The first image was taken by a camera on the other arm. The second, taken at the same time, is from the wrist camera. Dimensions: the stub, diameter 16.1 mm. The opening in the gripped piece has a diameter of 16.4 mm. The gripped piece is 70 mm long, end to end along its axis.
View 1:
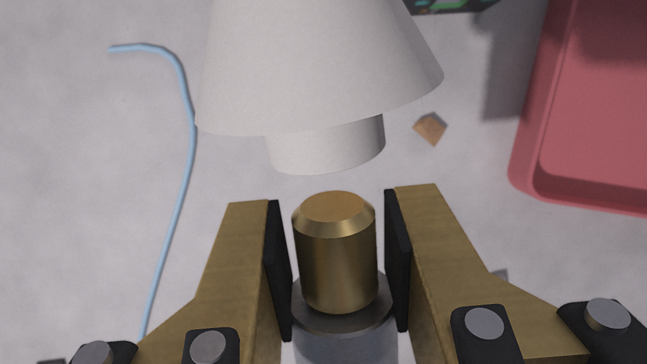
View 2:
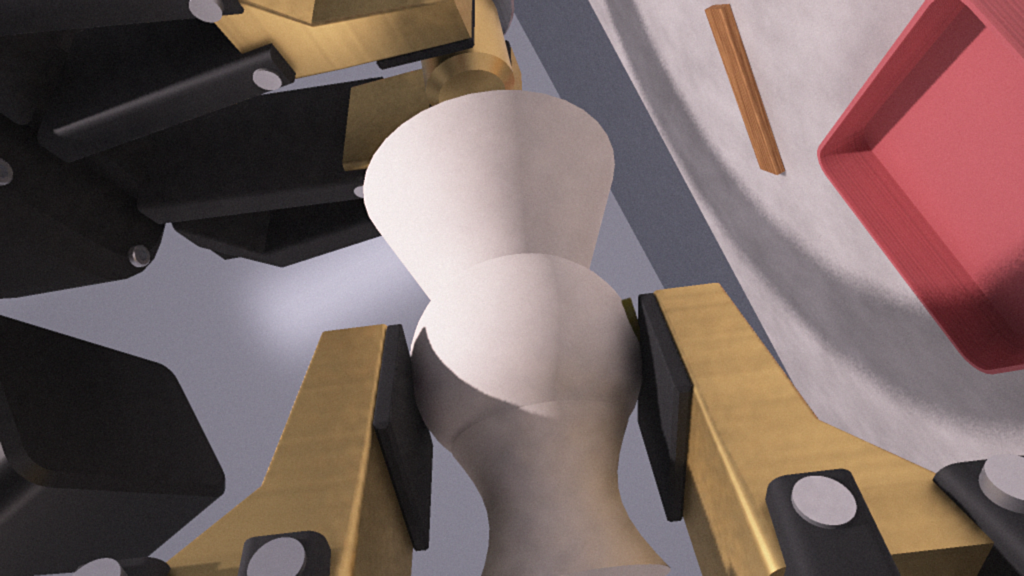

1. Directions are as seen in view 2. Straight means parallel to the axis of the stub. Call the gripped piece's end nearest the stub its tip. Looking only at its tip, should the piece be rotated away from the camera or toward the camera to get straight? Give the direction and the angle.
Toward the camera, 5°
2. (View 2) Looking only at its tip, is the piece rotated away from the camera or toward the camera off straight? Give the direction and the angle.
Away from the camera, 5°
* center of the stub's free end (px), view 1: (331, 205)
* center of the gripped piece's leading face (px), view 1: (327, 150)
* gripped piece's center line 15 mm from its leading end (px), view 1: (311, 64)
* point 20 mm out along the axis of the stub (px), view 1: (321, 100)
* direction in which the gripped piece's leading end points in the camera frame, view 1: [0.18, 0.89, 0.42]
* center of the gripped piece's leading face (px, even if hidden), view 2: (481, 143)
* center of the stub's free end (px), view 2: (472, 95)
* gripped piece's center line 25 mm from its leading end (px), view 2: (505, 261)
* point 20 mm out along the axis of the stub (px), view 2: (490, 184)
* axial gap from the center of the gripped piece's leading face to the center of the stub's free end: 11.0 mm
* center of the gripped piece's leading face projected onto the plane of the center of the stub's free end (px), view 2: (472, 96)
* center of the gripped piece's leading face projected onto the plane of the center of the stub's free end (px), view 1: (332, 205)
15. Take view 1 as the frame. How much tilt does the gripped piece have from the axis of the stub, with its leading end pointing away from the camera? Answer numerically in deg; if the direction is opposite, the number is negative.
-1
